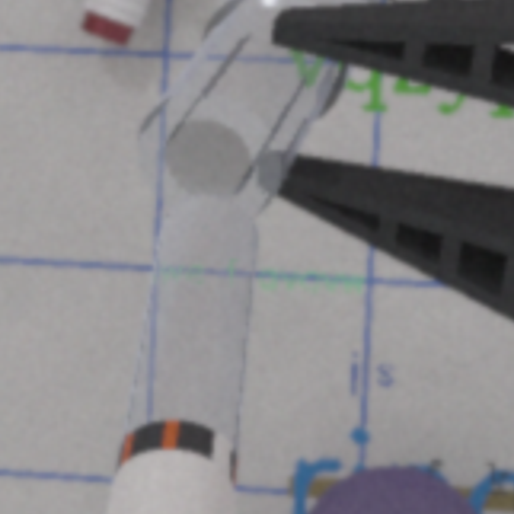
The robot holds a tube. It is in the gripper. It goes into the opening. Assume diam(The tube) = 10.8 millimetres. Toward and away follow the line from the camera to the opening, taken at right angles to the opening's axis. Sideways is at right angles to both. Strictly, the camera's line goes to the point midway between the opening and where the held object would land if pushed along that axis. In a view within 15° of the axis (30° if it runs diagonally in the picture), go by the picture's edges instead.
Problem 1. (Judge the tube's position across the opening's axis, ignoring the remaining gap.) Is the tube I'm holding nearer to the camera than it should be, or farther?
It's nearer than it should be.
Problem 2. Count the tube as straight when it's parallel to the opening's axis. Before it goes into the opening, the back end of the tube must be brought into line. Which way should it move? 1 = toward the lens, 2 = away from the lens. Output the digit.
1
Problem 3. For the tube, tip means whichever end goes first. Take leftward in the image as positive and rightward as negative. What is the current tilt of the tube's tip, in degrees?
15°
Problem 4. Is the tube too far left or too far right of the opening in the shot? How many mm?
Right, 4.5 mm
